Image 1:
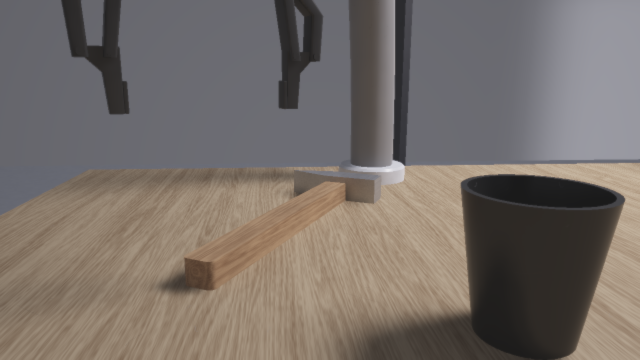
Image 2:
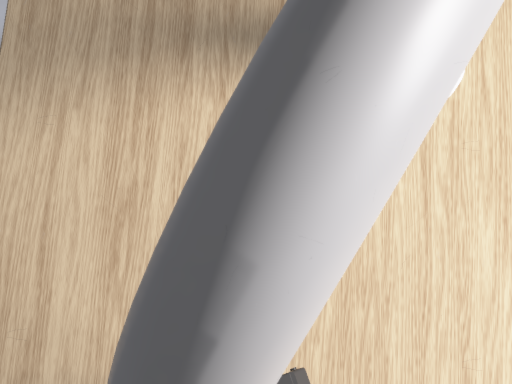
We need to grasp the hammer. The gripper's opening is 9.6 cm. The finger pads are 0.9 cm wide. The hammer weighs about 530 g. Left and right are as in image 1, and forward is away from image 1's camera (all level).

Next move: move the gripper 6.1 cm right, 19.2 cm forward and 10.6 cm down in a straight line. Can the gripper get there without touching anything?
No
